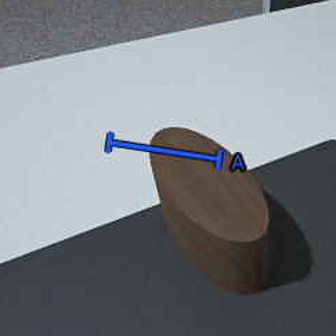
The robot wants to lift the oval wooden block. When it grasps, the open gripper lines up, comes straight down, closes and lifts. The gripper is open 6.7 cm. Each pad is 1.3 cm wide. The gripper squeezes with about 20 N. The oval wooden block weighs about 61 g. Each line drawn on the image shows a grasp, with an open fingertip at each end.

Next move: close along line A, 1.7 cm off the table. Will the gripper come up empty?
Yes
